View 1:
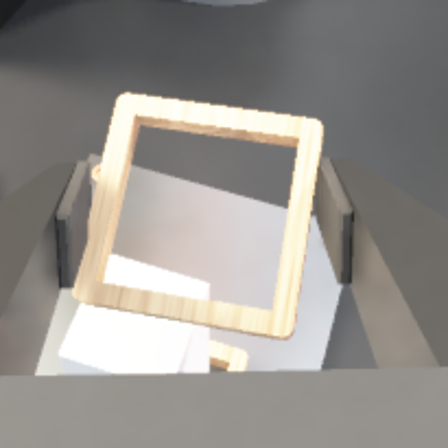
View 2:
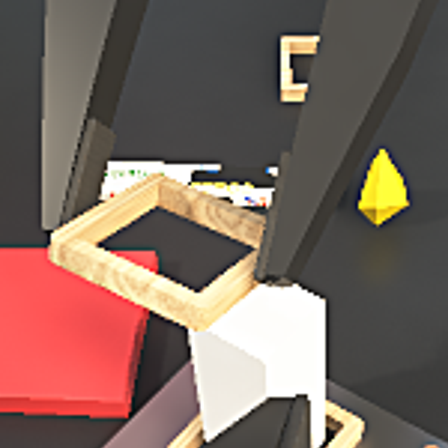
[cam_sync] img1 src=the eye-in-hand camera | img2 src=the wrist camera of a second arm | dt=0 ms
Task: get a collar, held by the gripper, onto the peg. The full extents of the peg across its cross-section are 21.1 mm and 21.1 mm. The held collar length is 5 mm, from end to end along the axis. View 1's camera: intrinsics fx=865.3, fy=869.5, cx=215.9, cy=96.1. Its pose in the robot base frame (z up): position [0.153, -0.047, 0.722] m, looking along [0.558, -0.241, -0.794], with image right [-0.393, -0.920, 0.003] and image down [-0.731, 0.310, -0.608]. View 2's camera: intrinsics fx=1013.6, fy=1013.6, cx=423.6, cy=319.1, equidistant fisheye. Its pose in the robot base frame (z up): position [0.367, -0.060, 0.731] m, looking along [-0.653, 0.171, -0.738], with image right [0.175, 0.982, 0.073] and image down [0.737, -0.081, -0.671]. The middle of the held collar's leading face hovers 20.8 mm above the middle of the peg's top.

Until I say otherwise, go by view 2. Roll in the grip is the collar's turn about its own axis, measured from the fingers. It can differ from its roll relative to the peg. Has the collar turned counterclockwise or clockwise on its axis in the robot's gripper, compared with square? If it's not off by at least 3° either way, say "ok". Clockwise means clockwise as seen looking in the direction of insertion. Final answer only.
Clockwise
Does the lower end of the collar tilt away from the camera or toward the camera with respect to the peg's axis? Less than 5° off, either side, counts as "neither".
Toward
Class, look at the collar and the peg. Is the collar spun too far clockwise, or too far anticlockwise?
anticlockwise
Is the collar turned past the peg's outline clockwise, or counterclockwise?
counterclockwise
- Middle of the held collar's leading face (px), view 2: (174, 257)
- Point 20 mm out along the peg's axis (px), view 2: (250, 240)
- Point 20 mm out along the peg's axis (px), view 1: (126, 268)
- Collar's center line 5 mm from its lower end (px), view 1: (200, 208)
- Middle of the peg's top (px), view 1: (135, 318)
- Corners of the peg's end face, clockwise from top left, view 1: (104, 252), (208, 283), (170, 391), (58, 354)
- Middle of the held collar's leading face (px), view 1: (203, 215)
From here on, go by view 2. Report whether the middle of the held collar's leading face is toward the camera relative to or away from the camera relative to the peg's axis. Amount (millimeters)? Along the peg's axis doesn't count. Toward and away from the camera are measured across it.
Toward, 3.1 mm
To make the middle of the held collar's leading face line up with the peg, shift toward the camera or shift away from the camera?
Away
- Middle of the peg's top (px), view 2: (255, 308)
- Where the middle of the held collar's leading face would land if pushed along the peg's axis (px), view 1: (204, 270)
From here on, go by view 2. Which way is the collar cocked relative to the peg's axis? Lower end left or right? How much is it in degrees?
Left, 12°
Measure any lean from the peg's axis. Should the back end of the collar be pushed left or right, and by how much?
Left, 12°
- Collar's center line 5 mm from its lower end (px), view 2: (177, 235)
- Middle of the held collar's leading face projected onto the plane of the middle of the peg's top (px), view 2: (184, 327)
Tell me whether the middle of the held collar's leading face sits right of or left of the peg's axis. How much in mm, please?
Left, 15.5 mm
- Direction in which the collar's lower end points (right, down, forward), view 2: [-0.23, 0.81, 0.54]
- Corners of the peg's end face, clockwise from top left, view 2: (186, 317), (246, 260), (323, 299), (264, 361)
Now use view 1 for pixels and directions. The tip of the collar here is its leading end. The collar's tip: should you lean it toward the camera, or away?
toward
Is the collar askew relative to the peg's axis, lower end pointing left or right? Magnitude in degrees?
Right, 8°
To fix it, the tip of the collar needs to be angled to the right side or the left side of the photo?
It needs to be angled to the left side.
